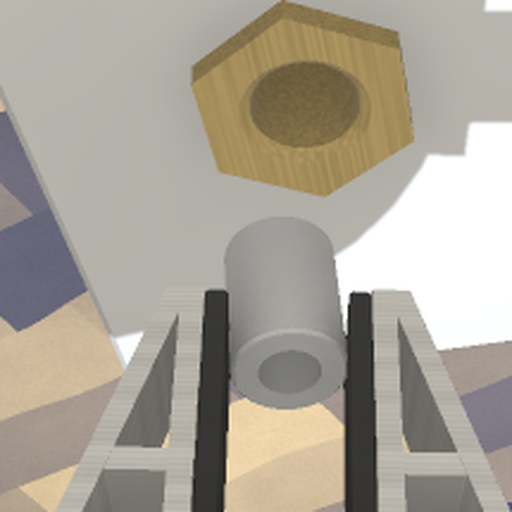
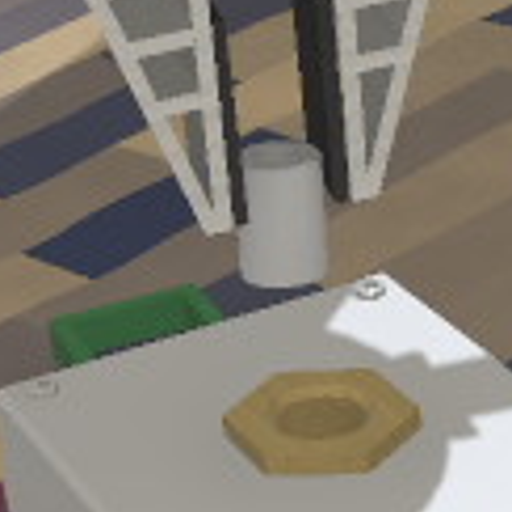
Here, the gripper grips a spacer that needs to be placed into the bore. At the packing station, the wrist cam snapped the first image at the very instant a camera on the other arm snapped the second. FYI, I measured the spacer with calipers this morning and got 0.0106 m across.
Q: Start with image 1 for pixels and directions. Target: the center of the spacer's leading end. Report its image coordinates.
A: (279, 258)
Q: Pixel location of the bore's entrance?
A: (305, 113)
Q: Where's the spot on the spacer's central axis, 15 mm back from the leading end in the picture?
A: (289, 371)
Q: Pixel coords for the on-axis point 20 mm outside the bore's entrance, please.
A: (311, 251)
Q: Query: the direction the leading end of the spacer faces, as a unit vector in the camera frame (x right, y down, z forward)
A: [-0.06, -0.73, 0.68]
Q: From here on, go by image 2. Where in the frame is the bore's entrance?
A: (320, 411)
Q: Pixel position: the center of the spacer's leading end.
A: (283, 271)
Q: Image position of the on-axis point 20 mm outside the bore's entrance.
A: (308, 270)
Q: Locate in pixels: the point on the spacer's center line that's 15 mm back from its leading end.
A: (276, 155)
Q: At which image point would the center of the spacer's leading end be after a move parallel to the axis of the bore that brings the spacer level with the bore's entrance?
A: (296, 417)
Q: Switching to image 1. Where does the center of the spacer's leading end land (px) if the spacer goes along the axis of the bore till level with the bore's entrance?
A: (275, 115)
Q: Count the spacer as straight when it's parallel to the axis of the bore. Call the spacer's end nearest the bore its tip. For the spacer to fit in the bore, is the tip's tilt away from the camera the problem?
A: Yes
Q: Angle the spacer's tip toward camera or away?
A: toward
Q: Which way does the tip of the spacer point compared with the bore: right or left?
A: Left
